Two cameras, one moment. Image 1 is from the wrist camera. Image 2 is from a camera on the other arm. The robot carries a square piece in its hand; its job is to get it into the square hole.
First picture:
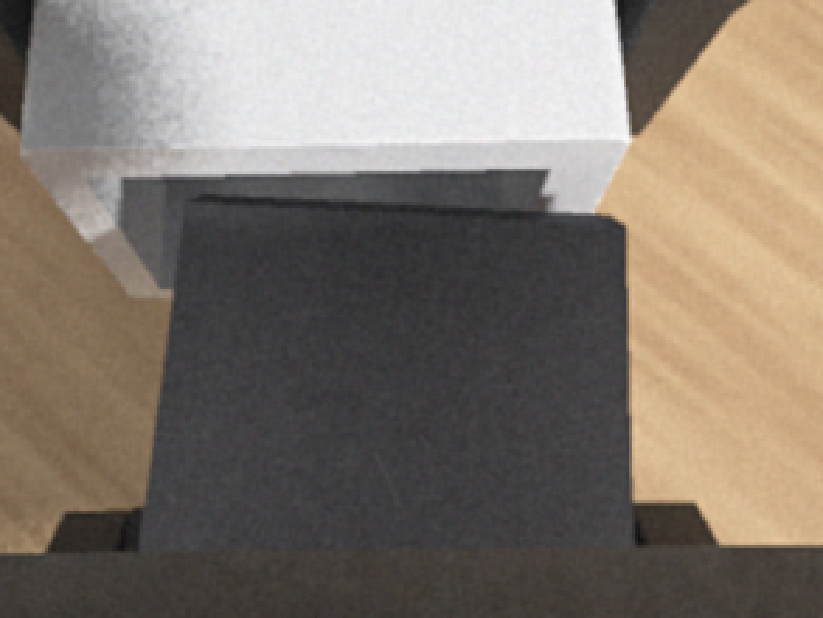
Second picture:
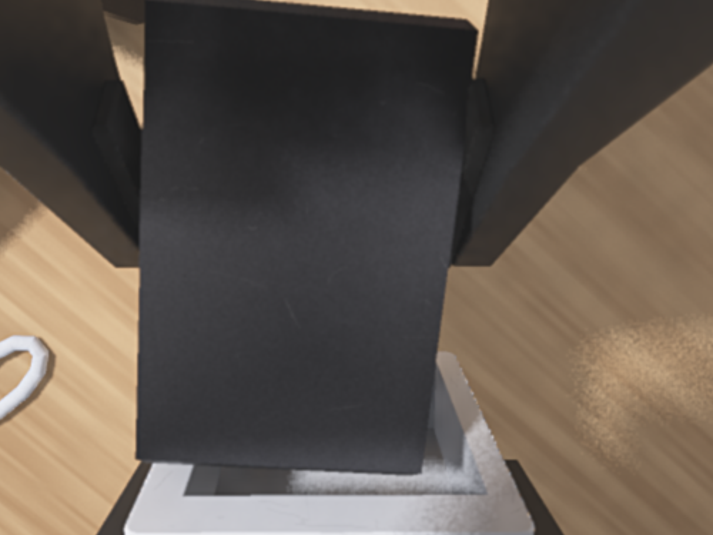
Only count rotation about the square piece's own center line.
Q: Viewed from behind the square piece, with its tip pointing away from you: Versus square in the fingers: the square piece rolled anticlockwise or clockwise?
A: Anticlockwise
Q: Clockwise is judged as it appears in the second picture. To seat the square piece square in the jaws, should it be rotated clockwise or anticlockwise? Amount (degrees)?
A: 2° clockwise
